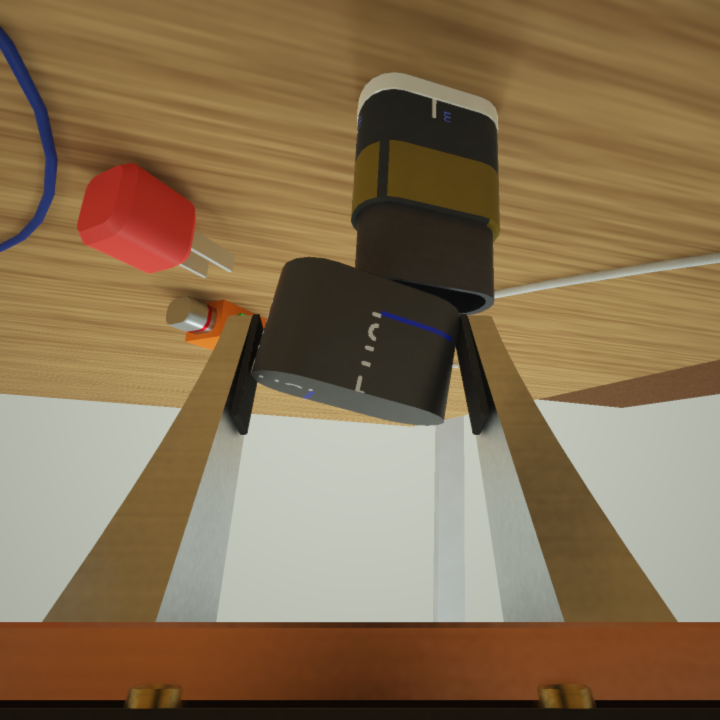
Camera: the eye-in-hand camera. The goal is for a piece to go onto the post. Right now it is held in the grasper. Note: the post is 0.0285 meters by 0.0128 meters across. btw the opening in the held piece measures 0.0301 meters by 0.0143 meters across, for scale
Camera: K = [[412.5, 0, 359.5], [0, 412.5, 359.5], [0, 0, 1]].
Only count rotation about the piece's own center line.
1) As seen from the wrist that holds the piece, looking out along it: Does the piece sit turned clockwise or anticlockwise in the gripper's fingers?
clockwise
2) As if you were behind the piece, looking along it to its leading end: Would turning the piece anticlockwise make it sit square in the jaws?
yes
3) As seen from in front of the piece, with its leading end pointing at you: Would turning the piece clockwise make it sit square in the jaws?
yes
